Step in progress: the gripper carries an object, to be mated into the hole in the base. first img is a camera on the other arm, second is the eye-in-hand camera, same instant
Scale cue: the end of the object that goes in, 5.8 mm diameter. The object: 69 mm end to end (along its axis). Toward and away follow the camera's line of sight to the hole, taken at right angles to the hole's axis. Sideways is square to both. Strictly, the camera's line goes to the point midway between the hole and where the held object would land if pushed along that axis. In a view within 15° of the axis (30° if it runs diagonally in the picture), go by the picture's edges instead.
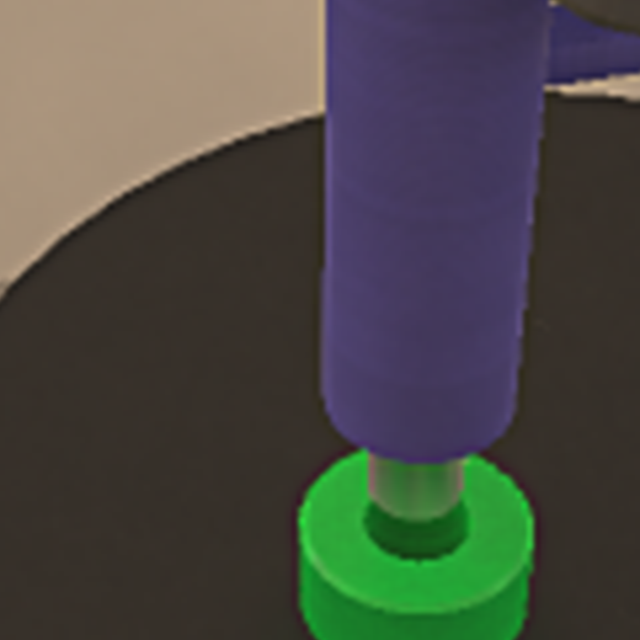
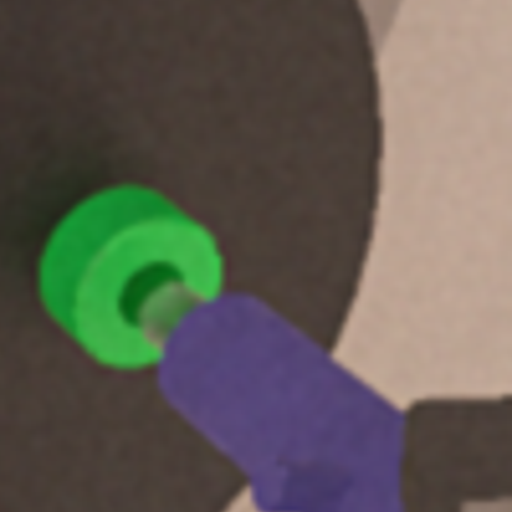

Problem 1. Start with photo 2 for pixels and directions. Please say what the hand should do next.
It's lined up and straight, so slide it straight in.
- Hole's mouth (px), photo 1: [417, 521]
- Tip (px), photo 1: [415, 487]
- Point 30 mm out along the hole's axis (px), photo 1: [436, 120]
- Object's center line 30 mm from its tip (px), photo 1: [435, 75]
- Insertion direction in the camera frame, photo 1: [-0.09, 0.61, 0.78]
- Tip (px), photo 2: [168, 312]
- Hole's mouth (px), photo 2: [151, 295]
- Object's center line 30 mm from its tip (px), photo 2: [382, 490]
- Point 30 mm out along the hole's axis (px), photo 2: [357, 471]
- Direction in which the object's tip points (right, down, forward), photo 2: [-0.52, -0.24, 0.82]
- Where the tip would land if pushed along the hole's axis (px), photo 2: [151, 298]
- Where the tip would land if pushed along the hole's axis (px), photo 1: [413, 518]
